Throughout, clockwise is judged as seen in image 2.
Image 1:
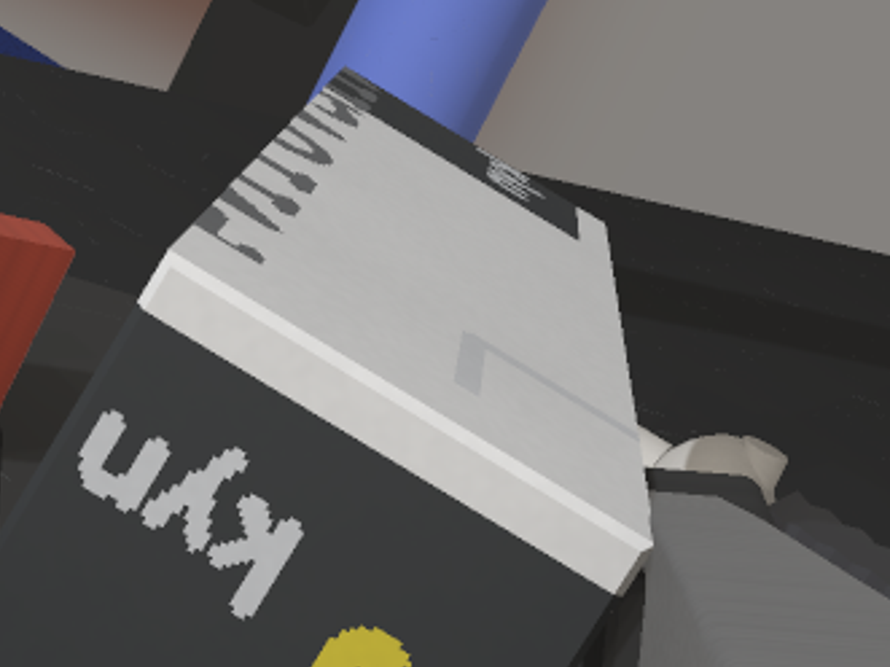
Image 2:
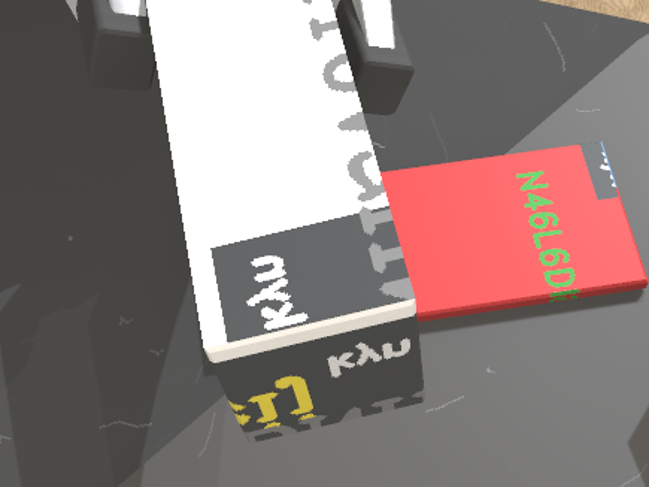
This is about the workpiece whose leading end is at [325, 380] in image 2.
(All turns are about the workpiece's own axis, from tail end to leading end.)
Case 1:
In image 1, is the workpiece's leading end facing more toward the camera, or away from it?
Away
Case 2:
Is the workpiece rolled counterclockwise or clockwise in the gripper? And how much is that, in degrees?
26° counterclockwise
